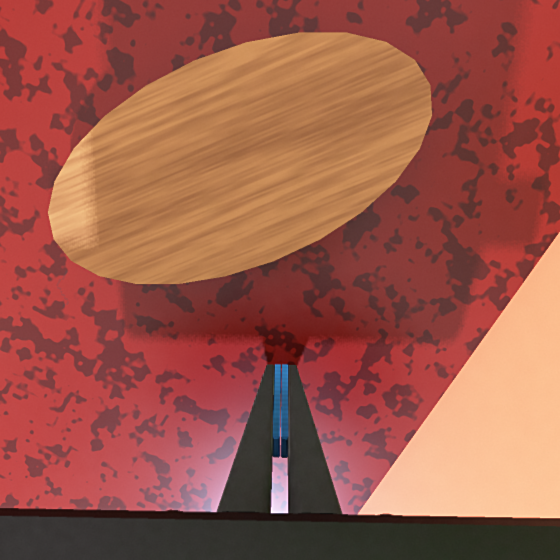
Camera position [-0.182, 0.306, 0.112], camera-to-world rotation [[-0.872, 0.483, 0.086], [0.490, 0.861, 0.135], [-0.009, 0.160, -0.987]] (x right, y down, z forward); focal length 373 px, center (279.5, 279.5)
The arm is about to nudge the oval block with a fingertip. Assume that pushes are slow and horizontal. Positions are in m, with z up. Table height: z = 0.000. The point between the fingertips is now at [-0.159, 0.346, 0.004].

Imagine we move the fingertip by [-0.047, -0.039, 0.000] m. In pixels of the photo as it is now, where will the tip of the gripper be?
[359, 182]

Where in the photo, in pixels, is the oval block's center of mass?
[238, 168]

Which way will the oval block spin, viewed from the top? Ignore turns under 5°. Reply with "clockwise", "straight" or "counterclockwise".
counterclockwise

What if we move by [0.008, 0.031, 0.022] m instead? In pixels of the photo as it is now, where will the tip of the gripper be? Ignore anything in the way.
[313, 520]
